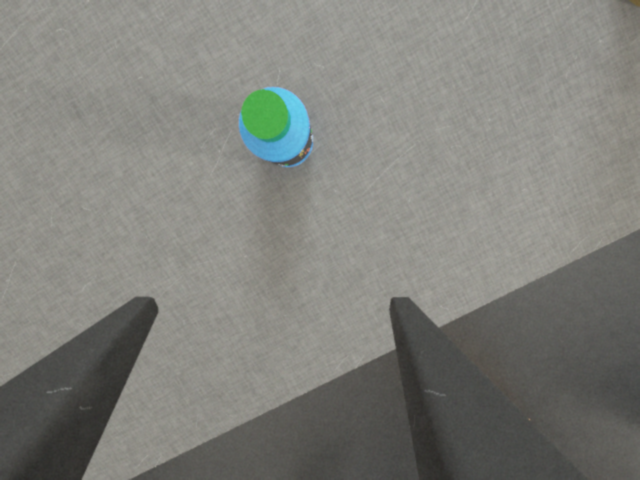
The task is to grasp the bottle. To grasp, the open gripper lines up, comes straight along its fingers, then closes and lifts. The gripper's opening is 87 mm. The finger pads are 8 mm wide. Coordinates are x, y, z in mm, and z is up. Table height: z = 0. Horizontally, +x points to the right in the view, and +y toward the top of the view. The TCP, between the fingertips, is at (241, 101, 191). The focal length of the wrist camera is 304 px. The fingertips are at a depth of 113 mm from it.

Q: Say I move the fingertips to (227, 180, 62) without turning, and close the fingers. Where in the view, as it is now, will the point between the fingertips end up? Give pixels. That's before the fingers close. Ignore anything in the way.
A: (280, 136)

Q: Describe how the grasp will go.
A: It's held firmly, and lifts cleanly.
